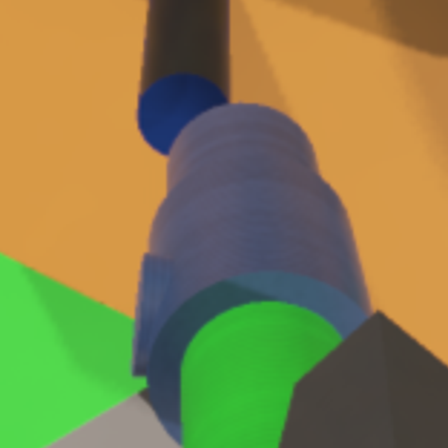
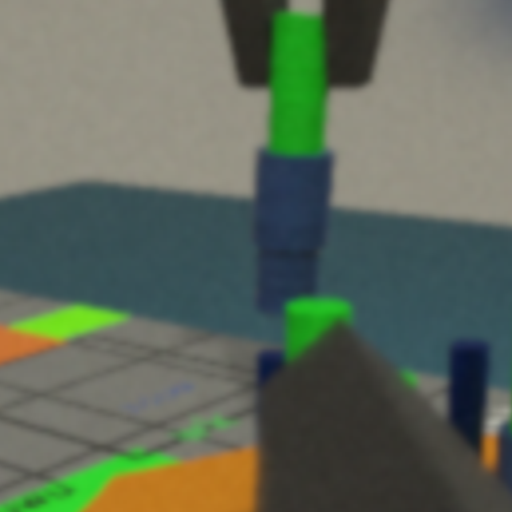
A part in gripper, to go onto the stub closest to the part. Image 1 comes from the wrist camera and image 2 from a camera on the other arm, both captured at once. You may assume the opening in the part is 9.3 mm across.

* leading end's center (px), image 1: (242, 172)
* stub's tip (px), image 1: (184, 117)
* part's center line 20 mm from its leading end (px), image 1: (254, 278)
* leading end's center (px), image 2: (285, 308)
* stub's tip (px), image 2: (276, 354)
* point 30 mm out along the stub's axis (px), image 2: (277, 222)
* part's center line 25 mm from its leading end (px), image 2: (292, 194)
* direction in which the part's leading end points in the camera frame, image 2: [-0.01, 0.93, 0.37]
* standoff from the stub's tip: 11.9 mm
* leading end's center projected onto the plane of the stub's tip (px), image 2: (284, 360)
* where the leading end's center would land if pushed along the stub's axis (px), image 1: (240, 115)
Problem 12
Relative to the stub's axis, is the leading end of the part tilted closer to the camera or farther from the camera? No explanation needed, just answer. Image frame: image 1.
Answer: farther
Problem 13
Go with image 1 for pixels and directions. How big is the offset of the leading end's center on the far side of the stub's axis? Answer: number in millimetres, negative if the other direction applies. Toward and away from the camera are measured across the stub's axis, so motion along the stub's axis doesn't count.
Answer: -0.2
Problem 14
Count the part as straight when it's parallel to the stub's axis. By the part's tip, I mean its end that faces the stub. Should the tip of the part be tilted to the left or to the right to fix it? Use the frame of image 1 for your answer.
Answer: The tip should be tilted to the right.
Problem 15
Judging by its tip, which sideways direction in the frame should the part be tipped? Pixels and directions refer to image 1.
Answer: Right
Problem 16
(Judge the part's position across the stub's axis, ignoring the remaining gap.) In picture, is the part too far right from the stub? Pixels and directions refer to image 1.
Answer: Yes
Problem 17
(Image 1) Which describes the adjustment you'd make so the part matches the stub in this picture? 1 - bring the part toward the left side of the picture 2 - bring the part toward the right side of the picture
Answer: 1
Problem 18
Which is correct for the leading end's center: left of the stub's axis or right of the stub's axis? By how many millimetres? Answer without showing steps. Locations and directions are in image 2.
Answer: 1.9 mm right
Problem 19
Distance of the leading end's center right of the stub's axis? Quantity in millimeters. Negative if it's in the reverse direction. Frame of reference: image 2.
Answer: +1.9
